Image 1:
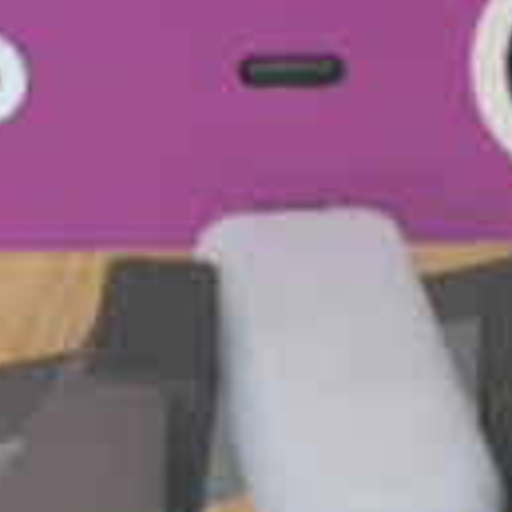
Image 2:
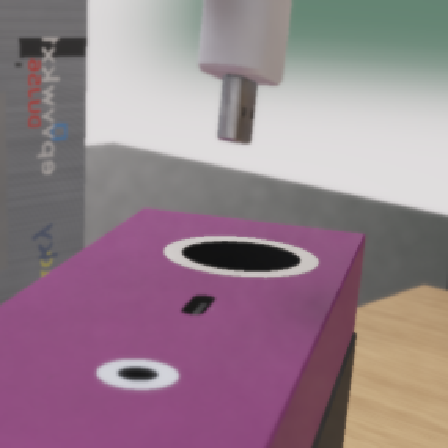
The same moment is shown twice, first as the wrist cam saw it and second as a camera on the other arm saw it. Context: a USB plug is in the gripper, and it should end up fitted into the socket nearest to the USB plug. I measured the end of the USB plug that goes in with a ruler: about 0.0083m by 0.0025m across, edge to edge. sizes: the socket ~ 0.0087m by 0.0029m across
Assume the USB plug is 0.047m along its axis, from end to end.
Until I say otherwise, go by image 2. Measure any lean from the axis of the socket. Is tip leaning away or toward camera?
toward
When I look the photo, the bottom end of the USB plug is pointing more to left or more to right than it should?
left
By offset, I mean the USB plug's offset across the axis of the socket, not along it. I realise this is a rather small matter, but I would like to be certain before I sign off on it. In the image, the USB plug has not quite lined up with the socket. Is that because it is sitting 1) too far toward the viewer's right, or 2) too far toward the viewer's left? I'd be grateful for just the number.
1
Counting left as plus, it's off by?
-2.9 mm
